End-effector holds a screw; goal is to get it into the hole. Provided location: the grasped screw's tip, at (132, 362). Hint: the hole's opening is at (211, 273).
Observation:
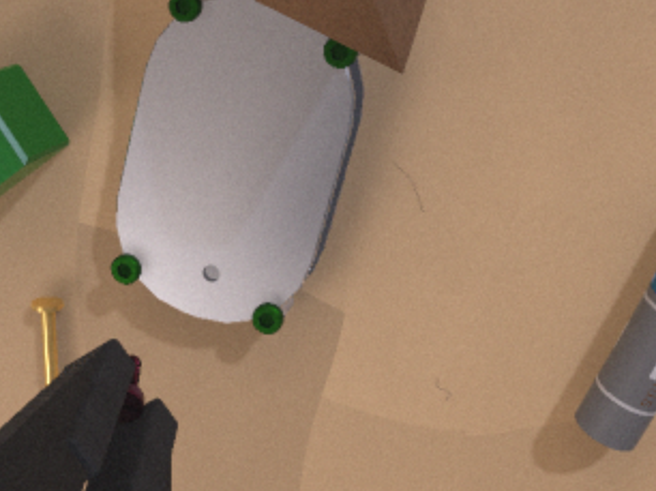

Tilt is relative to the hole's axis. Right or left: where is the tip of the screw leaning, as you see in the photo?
left
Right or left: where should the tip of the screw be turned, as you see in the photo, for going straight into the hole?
right
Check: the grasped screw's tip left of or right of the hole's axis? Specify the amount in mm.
Left, 0.8 mm
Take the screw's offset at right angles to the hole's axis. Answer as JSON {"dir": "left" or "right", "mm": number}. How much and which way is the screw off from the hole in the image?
{"dir": "left", "mm": 0.8}
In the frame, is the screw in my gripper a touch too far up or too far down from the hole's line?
down
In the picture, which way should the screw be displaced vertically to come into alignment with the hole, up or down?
Up
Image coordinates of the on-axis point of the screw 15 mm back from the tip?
(126, 400)
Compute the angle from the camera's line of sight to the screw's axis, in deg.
23.0°
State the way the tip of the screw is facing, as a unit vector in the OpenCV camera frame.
[-0.08, -0.27, 0.96]
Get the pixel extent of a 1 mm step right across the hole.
4.8
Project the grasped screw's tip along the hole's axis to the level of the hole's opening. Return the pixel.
(207, 284)
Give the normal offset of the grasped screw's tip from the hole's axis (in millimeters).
2.6 mm
